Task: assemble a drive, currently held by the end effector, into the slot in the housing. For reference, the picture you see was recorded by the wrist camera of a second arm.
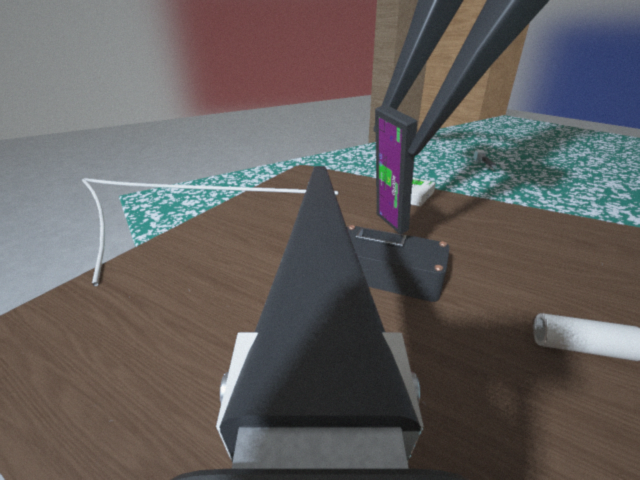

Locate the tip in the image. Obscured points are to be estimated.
(392, 222)

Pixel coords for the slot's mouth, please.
(381, 235)

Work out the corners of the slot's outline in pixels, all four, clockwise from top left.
(362, 228), (404, 235), (400, 243), (358, 235)

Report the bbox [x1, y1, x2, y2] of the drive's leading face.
[378, 212, 407, 234]

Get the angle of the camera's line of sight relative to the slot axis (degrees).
59.8 degrees

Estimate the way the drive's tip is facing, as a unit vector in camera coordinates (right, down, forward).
[0.14, 0.68, 0.72]

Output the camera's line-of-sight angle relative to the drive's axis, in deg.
46.0 degrees

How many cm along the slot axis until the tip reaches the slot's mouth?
1.14 cm

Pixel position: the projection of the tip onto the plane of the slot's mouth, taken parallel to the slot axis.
(390, 234)

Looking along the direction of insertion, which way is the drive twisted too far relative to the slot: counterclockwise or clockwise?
clockwise

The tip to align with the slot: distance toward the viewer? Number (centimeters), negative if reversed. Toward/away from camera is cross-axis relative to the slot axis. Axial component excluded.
0.29

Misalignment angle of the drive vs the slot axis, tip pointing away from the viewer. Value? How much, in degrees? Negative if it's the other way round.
16.2

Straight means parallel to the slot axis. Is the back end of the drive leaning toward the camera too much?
Yes

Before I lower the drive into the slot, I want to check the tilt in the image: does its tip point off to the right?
Yes

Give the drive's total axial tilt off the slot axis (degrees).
16.6 degrees
